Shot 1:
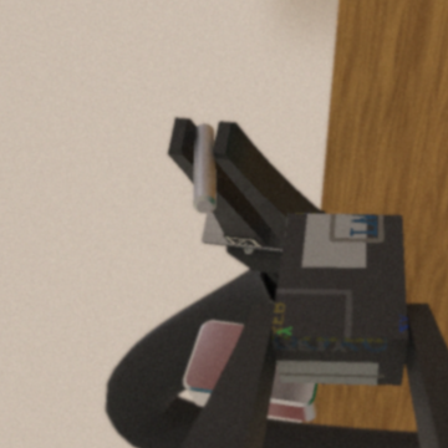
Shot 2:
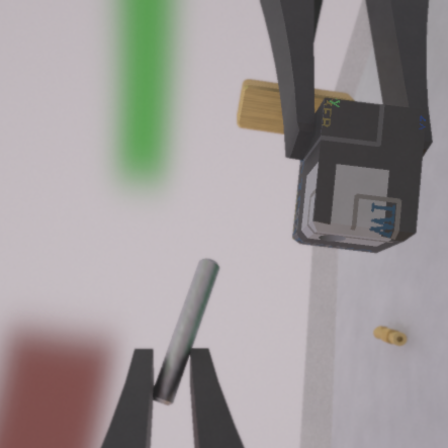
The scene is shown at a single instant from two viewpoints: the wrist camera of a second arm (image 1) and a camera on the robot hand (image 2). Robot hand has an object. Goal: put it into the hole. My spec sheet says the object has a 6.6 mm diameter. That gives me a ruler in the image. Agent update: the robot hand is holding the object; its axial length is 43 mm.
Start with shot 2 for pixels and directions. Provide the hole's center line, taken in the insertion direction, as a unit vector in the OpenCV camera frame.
[0.12, -0.99, 0.06]
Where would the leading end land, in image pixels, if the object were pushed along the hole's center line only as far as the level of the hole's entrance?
(214, 226)
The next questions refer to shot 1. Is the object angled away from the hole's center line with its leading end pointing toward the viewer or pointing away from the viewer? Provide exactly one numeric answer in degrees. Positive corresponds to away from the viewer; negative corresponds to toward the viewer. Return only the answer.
-11
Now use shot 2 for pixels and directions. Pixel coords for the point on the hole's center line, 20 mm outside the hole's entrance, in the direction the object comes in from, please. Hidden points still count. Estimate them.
(325, 306)
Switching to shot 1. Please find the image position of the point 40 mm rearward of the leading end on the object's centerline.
(204, 135)
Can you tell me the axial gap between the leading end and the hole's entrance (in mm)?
10.5 mm
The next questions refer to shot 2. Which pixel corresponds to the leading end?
(210, 261)
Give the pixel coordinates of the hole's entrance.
(332, 238)
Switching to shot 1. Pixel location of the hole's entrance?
(323, 243)
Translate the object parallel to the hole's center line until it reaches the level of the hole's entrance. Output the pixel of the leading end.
(197, 234)
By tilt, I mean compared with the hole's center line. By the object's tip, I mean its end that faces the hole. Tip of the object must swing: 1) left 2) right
1
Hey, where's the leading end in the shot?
(204, 206)
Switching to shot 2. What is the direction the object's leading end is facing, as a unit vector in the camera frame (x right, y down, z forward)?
[0.33, -0.92, 0.21]
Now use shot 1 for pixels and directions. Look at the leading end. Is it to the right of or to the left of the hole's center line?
left
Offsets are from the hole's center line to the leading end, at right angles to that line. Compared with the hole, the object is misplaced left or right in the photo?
Left
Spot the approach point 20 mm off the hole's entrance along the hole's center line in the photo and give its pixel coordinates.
(327, 191)
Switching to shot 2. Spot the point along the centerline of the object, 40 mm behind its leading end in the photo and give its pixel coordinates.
(164, 391)
